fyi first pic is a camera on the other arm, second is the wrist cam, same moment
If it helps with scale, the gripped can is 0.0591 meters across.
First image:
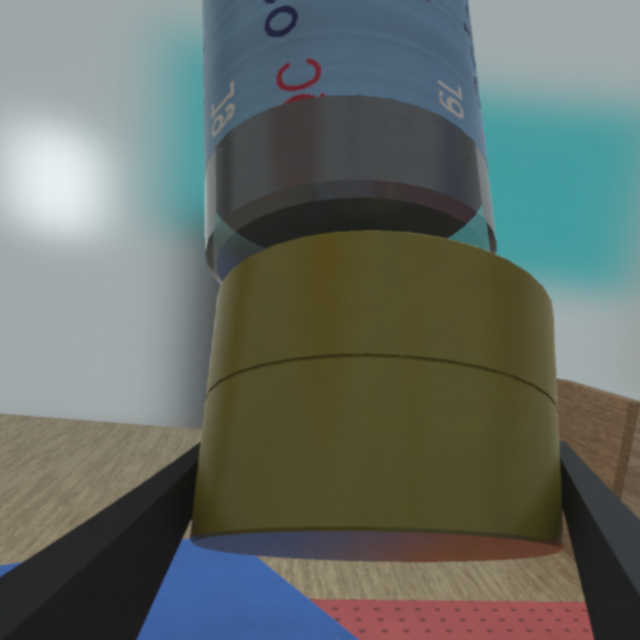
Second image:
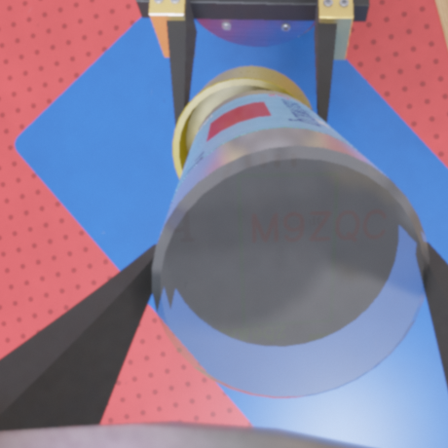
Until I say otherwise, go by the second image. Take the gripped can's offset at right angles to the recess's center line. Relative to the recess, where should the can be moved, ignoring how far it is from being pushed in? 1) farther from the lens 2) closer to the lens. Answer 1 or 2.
1
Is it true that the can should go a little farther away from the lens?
Yes
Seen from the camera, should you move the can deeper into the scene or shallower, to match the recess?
Deeper
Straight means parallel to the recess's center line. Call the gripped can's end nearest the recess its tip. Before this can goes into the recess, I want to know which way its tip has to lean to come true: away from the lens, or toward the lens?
Toward the lens
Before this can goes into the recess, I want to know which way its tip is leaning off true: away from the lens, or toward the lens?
Away from the lens
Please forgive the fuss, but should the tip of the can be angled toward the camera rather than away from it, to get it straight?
Yes
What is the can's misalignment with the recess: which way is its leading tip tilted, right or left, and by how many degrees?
Left, 5 degrees
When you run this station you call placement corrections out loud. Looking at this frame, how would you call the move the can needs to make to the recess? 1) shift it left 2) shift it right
1
